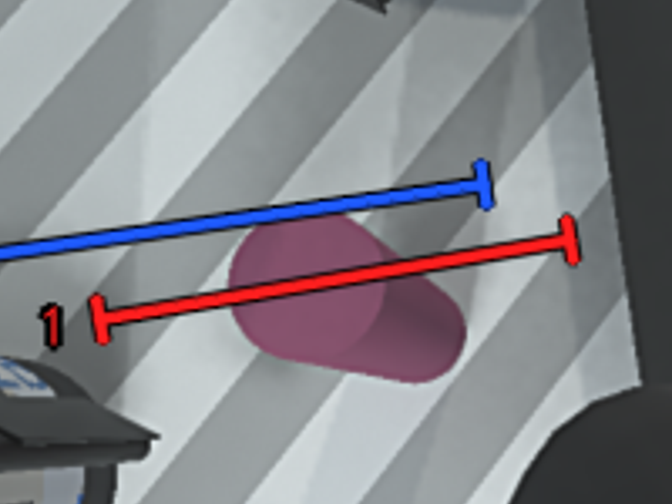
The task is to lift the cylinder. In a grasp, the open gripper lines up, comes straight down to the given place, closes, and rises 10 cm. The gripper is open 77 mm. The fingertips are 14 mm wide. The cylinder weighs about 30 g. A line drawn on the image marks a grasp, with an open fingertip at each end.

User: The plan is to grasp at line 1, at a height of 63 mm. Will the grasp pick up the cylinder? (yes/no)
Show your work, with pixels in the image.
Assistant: Open fingertips: [99, 319] and [569, 239]
Way in: clear.
The fingers overlap it by 22 mm from their tips.
Width at the pads: 21 mm
Once gripped, the pads press on it head-on.
Weight: about 30 g
Center of mass: [373, 313], 4 mm horizontally from the middle of where it's gripped
The pads can hold that.
Answer: yes
